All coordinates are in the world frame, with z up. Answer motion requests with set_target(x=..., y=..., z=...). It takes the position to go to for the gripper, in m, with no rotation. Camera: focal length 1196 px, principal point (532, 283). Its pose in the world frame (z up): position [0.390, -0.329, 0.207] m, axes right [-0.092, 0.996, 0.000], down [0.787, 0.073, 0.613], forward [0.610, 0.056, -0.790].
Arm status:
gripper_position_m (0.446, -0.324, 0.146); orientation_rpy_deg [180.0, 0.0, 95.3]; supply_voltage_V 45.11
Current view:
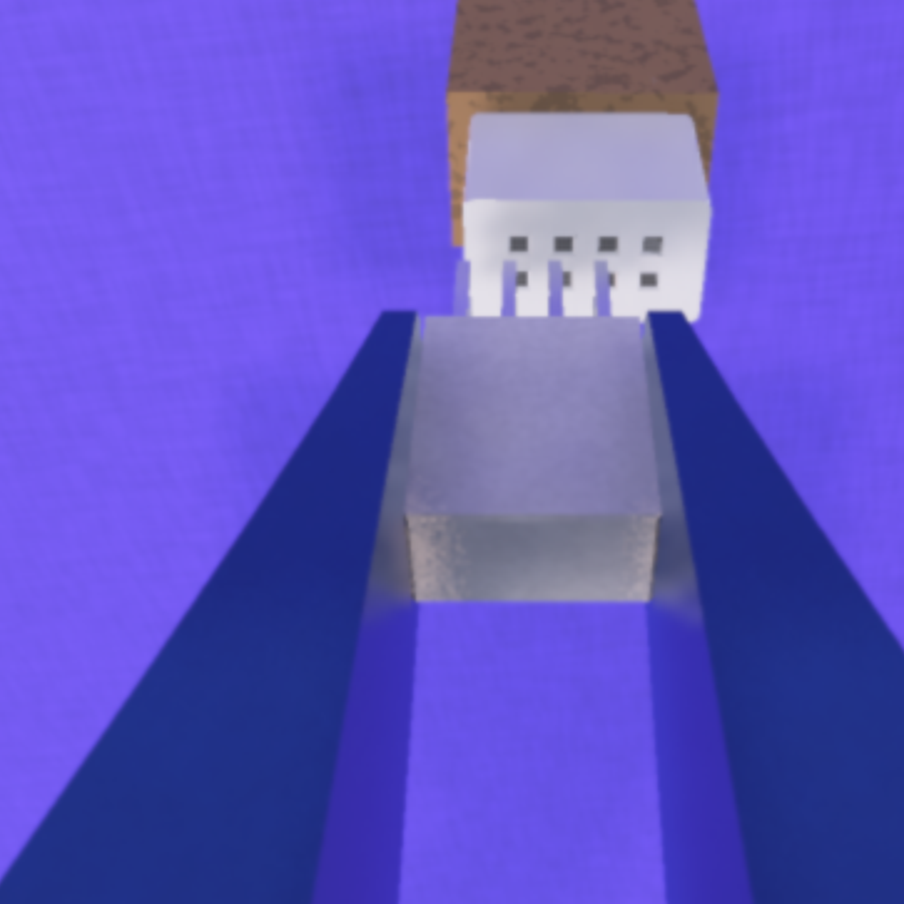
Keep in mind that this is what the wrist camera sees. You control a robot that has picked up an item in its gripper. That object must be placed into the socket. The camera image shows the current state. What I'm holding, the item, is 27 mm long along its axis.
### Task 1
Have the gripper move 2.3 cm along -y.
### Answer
set_target(x=0.446, y=-0.347, z=0.146)
